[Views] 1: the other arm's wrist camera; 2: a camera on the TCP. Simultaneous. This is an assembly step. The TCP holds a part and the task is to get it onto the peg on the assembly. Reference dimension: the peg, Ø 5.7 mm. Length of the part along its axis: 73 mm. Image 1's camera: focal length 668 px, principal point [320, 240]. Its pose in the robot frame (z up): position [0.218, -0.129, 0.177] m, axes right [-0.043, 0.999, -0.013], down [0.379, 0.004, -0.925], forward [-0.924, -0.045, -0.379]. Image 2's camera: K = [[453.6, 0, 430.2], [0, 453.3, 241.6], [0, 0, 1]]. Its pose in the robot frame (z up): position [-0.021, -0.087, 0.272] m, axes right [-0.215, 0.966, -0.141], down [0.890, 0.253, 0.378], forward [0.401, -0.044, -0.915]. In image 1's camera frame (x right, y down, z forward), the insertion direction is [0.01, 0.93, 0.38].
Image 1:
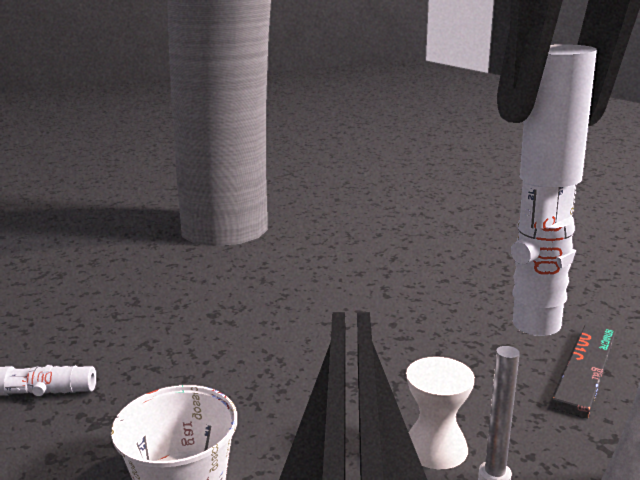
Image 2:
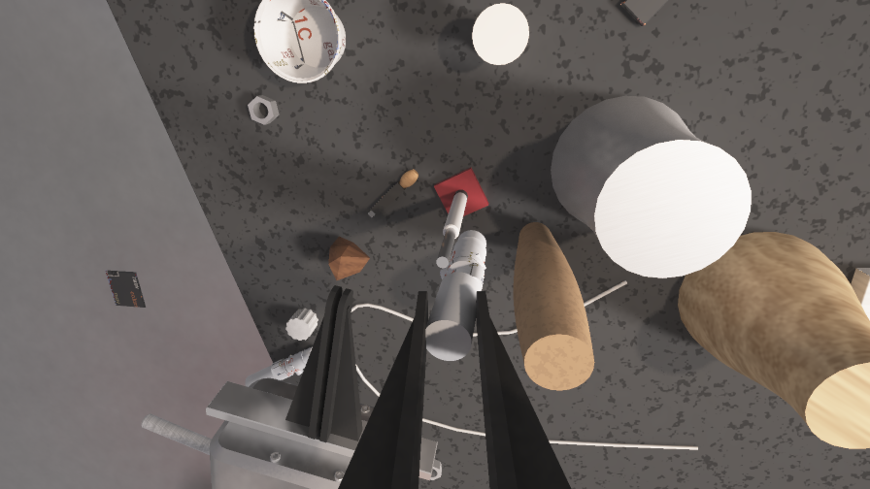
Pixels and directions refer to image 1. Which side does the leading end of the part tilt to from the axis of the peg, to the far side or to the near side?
far side
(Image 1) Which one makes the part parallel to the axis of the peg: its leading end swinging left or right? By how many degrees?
1 degree left
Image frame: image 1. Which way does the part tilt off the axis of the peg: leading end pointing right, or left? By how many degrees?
1 degree right
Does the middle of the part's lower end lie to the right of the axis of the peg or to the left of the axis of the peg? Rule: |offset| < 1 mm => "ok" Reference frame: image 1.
right
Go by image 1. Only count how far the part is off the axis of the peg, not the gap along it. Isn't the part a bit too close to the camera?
No
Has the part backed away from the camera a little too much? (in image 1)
Yes
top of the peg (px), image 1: [508, 351]
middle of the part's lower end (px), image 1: [536, 324]
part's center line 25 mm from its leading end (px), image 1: [544, 240]
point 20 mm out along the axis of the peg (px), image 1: [515, 281]
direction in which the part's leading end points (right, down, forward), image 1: [0.05, 0.91, 0.41]
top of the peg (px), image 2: [442, 262]
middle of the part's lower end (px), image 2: [471, 243]
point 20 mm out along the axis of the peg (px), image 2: [436, 282]
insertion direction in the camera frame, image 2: [0.14, -0.38, 0.91]
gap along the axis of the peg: 1 mm
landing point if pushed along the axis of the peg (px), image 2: [472, 242]
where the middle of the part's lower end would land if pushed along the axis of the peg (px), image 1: [536, 326]
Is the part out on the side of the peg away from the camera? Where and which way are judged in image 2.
No
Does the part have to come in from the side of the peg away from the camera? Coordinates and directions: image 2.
No
